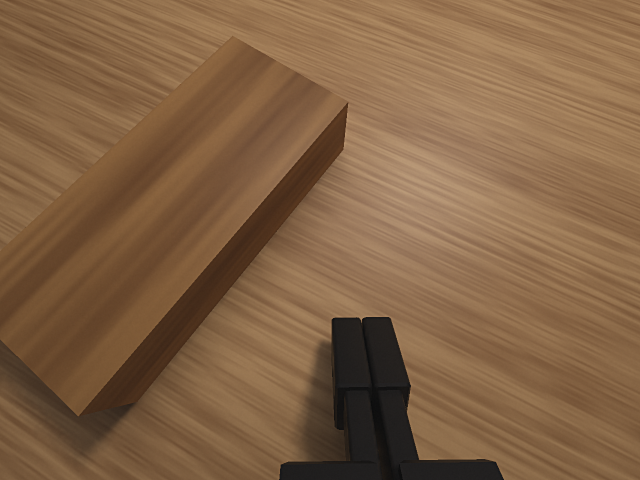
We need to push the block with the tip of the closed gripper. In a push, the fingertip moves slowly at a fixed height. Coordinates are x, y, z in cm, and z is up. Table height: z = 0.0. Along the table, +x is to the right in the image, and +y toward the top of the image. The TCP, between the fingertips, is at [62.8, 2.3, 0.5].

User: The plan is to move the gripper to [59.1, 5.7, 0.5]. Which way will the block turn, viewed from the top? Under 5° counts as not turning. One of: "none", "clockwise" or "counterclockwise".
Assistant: counterclockwise

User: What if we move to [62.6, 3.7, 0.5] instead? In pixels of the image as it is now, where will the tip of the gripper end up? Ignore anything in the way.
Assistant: [349, 285]

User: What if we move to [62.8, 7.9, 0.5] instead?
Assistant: [353, 152]

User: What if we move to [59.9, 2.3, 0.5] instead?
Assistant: [248, 337]
